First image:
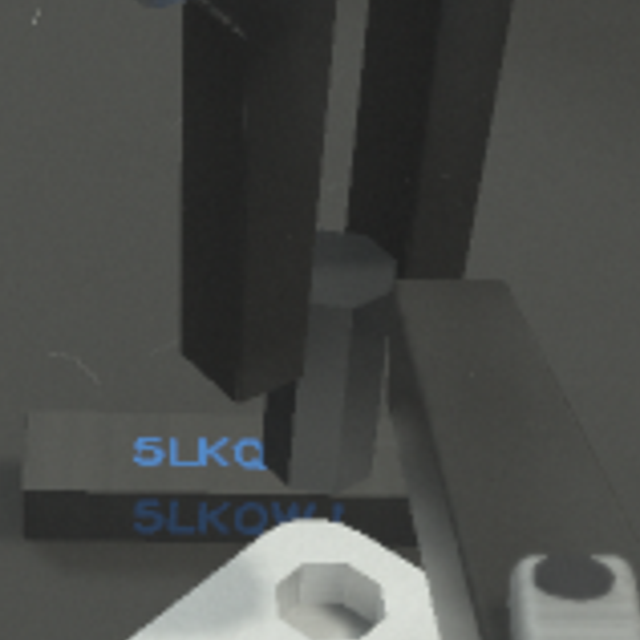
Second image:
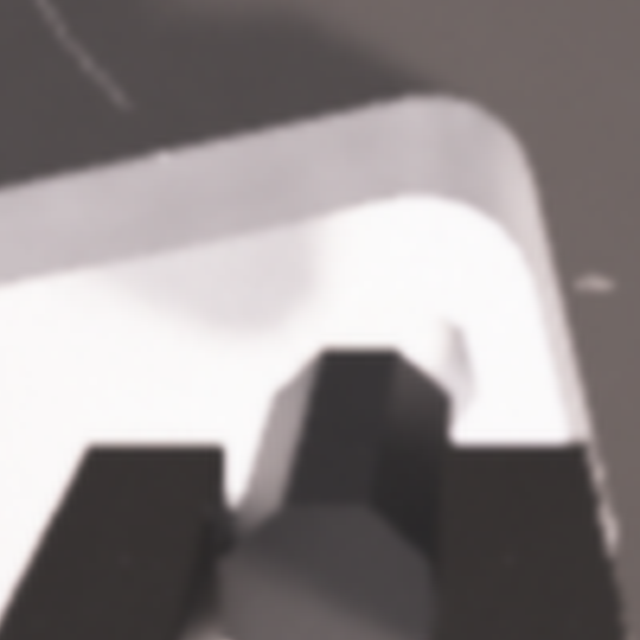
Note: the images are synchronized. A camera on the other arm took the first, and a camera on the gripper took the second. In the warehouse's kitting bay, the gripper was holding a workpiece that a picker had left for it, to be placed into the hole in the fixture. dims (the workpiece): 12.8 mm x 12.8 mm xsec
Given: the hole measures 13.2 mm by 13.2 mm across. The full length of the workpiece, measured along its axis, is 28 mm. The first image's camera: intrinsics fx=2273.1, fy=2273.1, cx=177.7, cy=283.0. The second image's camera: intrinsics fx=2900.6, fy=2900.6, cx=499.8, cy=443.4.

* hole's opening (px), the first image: (330, 601)
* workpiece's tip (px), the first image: (318, 453)
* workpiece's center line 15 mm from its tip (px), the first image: (327, 357)
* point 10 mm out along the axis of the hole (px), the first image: (336, 542)
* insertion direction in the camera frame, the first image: [-0.04, 0.79, 0.61]
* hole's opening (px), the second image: (390, 378)
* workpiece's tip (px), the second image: (362, 430)
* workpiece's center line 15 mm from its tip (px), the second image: (344, 517)
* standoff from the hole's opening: 21.7 mm
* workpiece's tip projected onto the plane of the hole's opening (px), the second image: (377, 330)
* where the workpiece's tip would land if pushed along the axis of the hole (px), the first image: (305, 585)
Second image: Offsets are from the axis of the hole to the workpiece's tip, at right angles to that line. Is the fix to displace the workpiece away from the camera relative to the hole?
Yes
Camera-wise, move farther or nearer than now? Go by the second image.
Farther
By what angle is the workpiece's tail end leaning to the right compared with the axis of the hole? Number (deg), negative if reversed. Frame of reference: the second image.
-1.3
